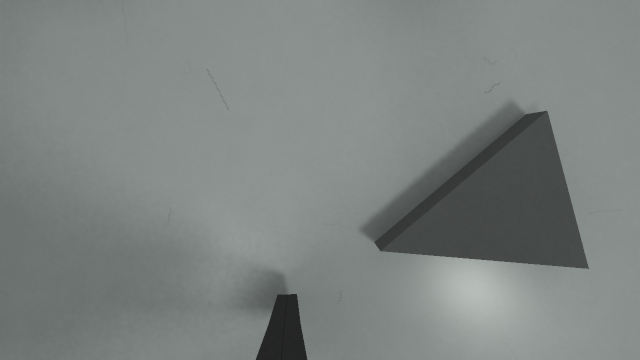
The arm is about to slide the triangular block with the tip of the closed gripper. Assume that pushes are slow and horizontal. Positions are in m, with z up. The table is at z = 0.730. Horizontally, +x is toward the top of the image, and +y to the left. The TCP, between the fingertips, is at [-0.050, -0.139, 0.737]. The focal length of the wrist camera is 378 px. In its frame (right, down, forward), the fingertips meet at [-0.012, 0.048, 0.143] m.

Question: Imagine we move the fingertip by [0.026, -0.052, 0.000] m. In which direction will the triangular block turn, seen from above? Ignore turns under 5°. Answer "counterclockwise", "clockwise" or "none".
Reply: clockwise
